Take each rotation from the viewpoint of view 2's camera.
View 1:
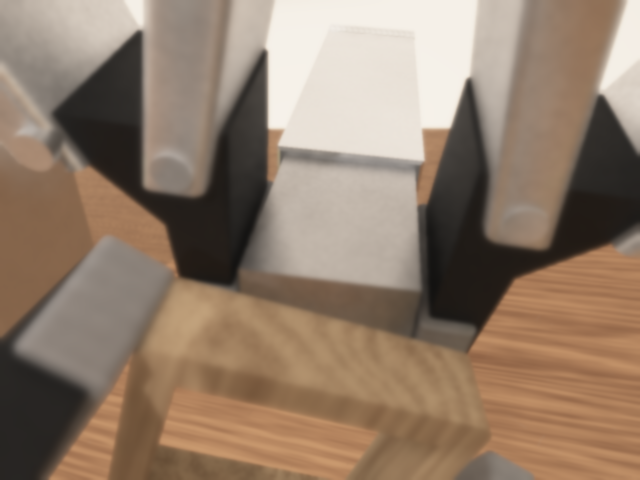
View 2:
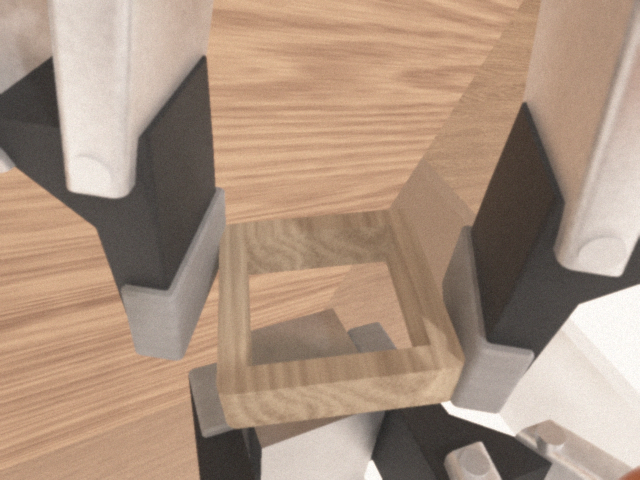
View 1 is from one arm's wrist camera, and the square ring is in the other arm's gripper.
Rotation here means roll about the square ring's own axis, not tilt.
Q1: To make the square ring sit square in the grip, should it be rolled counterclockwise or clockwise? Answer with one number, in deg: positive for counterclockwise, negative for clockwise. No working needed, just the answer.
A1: -15
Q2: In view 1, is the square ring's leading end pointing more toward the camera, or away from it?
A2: away
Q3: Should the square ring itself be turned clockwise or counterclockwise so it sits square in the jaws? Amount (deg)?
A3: clockwise, 15 degrees
